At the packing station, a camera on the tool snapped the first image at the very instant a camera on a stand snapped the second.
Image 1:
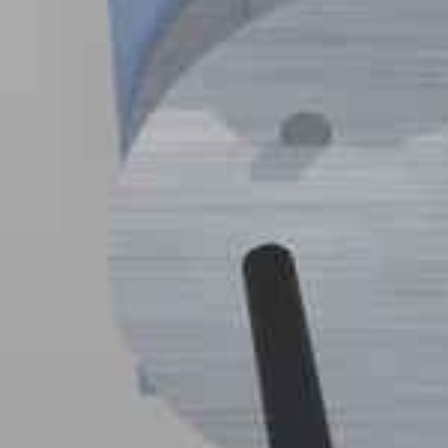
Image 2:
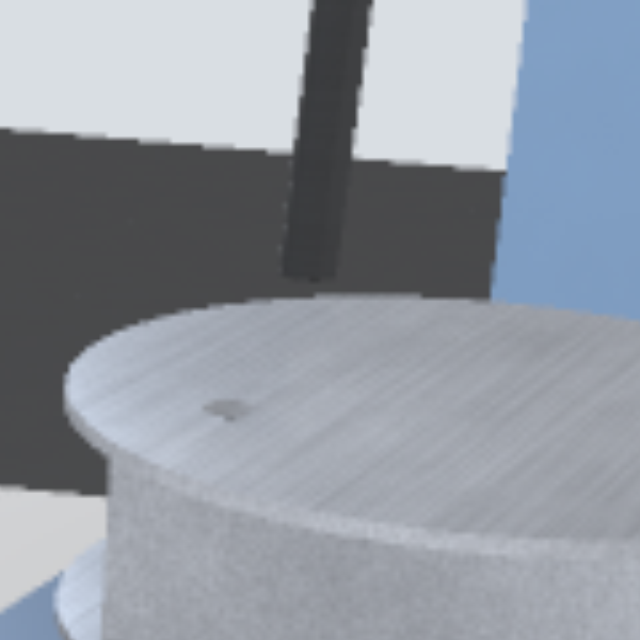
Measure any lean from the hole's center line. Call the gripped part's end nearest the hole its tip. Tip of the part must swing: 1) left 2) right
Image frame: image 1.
2

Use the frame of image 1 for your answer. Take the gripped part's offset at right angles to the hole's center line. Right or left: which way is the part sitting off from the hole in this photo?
left

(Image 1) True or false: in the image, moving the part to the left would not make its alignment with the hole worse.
False

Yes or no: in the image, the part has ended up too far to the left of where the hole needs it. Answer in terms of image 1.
Yes

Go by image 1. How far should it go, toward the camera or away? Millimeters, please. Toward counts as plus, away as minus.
+11.7 mm

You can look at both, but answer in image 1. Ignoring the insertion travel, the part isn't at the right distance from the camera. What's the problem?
It's too far from the camera.

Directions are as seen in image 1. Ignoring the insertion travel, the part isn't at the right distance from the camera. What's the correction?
Bring it closer to the camera.
